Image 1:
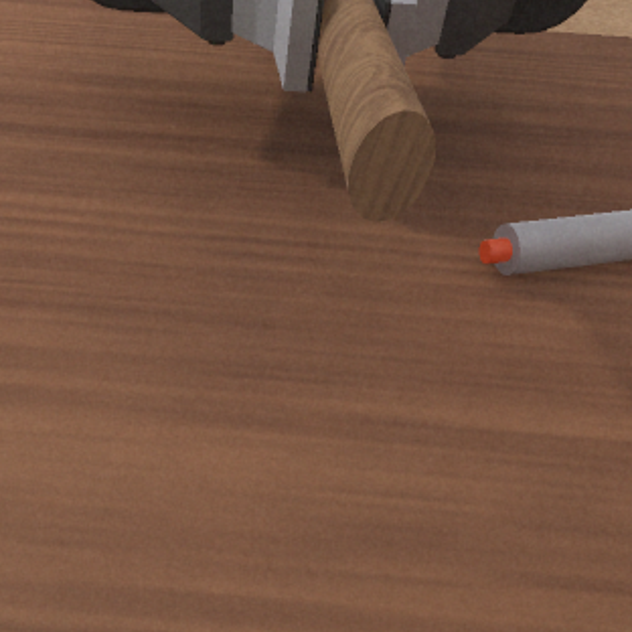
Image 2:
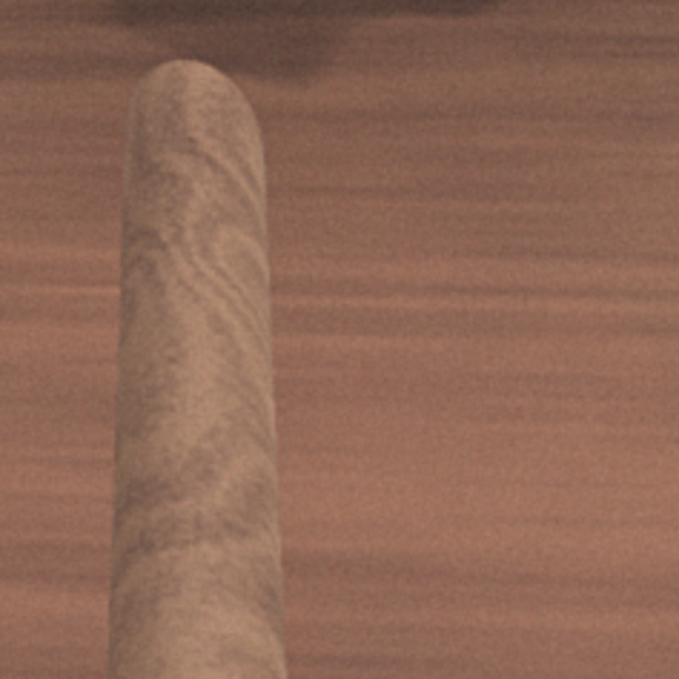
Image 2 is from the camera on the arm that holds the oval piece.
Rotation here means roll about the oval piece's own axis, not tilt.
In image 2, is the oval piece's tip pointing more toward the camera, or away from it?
away
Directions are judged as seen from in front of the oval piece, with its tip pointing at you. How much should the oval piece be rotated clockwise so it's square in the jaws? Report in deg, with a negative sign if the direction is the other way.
-13
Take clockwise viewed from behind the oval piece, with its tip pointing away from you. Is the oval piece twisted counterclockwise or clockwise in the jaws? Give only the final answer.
counterclockwise
